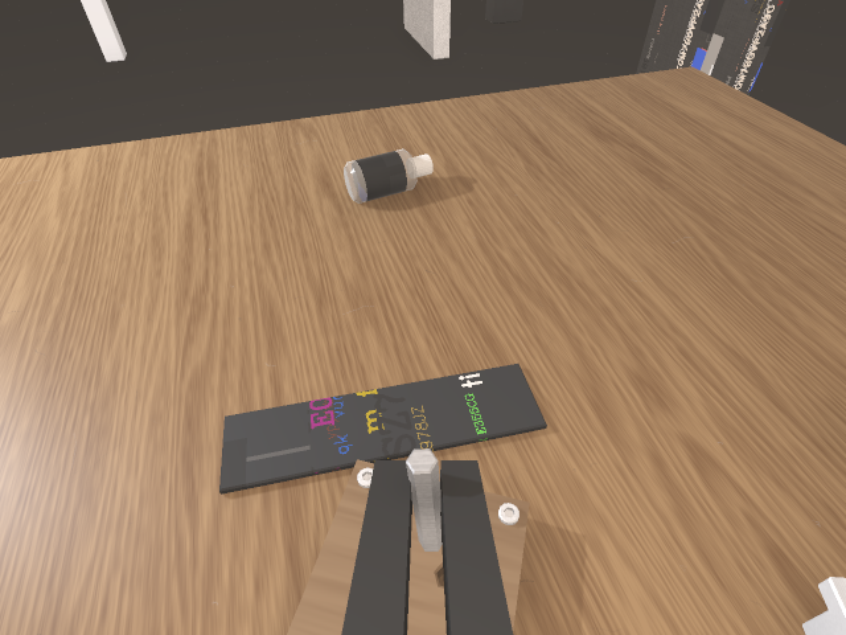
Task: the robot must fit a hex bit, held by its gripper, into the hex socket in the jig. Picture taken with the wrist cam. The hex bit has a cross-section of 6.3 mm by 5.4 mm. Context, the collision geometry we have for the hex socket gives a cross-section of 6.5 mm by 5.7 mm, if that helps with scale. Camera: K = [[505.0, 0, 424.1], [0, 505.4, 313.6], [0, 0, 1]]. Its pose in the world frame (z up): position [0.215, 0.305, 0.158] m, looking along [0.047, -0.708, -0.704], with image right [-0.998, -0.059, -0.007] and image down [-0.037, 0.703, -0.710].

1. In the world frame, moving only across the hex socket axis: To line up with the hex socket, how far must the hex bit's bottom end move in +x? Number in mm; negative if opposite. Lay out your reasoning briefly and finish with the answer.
Move right ≈ 4.6 mm, along [-1.00, 0.01, 0.00]
Move away from the camera ≈ 0.0 mm, along [-0.01, -1.00, 0.00]
x: 4.6 × -1.0 + 0.0 × -0.01 = -4.6 mm
So: -4.6
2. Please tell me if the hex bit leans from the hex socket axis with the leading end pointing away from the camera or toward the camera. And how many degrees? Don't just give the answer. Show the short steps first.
Leading end at [431, 540]
30 mm back along its center line: [423, 475]
If it were straight, that would be at [432, 481]
The difference has a component of 5.7 px away from the camera
At about 4.69 px/mm, that's 5.7 / 4.69 = 1.2 mm
Its tail end leans asin(1.2 / 30) = 2° that way, so its leading end points toward the camera
So: toward, 2°
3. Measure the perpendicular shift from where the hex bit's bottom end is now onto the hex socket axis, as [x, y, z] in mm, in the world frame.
[-4.6, 0.0, 0.0]
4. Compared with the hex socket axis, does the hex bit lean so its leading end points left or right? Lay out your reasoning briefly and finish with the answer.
Leading end at [431, 540]
30 mm back along its center line: [423, 475]
If it were straight, that would be at [432, 481]
The difference has a component of 9.0 px left
At about 5.01 px/mm, that's 9.0 / 5.01 = 1.8 mm
Its tail end leans asin(1.8 / 30) = 3° that way, so its leading end points right
So: right
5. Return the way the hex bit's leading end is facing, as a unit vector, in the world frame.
[-0.06, 0.04, -1.00]
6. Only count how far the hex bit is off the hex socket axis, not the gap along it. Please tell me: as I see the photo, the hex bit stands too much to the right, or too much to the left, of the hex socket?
Too much to the left
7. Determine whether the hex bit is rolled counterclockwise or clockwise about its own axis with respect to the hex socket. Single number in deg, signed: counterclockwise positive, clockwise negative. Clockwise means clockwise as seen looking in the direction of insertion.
+15
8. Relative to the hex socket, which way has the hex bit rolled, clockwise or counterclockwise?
counterclockwise
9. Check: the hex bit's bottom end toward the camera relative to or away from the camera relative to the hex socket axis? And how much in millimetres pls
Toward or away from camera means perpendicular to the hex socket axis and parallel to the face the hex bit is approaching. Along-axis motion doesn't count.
0.0 mm
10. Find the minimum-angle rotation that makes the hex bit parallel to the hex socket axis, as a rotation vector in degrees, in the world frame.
[-2, -3, 0]
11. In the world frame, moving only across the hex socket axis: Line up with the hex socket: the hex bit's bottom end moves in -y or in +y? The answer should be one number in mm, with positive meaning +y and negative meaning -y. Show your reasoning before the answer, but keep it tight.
Move right ≈ 4.6 mm, along [-1.00, 0.01, 0.00]
Move away from the camera ≈ 0.0 mm, along [-0.01, -1.00, 0.00]
y: 4.6 × 0.01 + 0.0 × -1.0 = 0.0 mm
So: 0.0
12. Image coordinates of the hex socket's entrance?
[448, 575]
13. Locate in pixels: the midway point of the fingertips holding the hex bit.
[426, 483]
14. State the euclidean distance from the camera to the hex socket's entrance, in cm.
15.5 cm
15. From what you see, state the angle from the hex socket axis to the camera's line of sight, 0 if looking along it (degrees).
18°
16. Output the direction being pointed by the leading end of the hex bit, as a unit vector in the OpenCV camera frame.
[0.06, 0.74, 0.67]
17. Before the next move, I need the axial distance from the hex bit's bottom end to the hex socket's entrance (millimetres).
23.3 mm
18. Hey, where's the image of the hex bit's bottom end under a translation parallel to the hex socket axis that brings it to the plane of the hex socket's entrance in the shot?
[431, 574]
